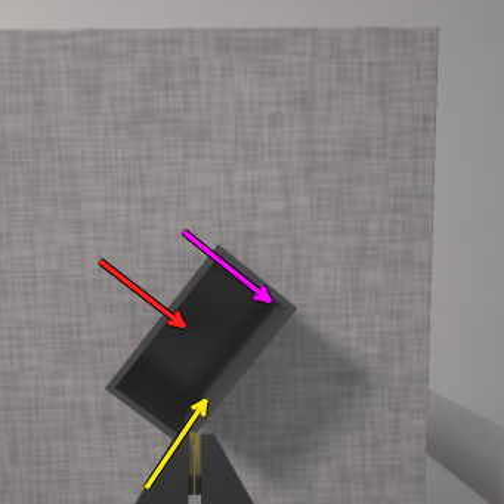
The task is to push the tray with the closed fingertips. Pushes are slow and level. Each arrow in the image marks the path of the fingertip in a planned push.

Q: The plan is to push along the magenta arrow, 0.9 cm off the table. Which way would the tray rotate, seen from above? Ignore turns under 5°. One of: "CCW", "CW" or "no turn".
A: CW
